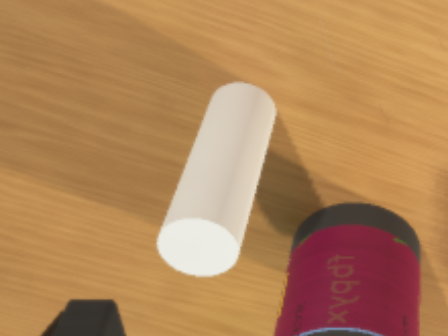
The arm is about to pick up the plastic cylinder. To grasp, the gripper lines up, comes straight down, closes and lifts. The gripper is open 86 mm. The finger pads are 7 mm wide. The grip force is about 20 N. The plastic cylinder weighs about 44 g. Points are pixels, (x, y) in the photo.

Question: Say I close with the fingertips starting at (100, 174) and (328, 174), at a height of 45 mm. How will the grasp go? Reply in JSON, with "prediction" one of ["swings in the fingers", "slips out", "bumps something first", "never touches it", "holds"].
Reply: {"prediction": "holds"}
